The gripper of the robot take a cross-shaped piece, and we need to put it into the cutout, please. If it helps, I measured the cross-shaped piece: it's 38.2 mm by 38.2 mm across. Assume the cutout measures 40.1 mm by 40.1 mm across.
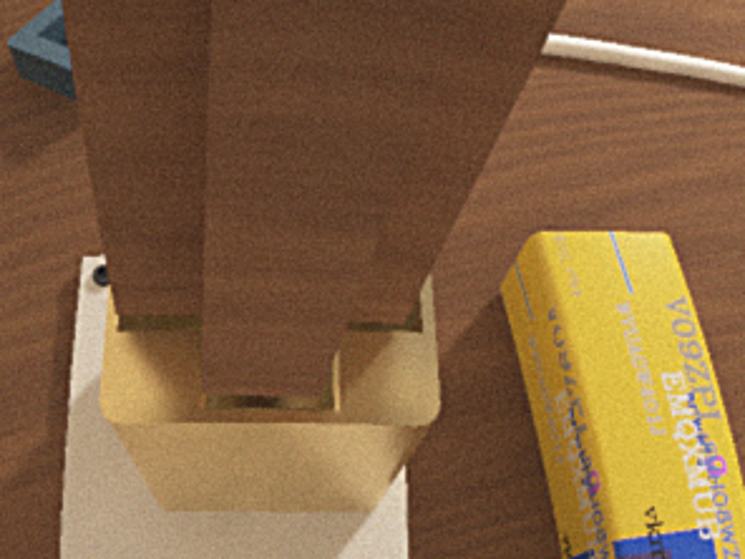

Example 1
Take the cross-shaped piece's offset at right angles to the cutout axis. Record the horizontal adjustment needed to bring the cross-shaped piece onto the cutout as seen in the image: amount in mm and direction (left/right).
1.3 mm right
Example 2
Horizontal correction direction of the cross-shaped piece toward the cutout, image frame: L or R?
R
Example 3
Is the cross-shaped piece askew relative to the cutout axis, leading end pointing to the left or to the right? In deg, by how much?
left, 5 degrees
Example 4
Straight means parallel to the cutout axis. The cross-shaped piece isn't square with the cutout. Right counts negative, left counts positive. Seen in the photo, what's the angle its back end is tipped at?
-5°
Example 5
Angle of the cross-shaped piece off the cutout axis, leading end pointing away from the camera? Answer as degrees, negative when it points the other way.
-3
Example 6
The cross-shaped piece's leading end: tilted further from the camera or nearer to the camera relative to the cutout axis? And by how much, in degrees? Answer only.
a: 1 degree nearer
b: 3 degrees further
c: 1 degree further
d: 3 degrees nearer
d
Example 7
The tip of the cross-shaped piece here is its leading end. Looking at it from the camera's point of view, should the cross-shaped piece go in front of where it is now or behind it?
behind
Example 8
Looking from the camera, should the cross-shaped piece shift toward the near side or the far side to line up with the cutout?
Far side
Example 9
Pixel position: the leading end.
(261, 269)
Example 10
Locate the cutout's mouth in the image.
(270, 272)
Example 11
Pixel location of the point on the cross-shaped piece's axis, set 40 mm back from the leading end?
(294, 45)
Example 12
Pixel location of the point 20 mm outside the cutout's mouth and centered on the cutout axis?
(272, 188)
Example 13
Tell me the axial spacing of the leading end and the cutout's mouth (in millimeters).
2.1 mm
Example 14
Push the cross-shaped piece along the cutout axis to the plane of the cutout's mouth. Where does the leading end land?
(261, 277)
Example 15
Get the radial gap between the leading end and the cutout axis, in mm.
1.5 mm
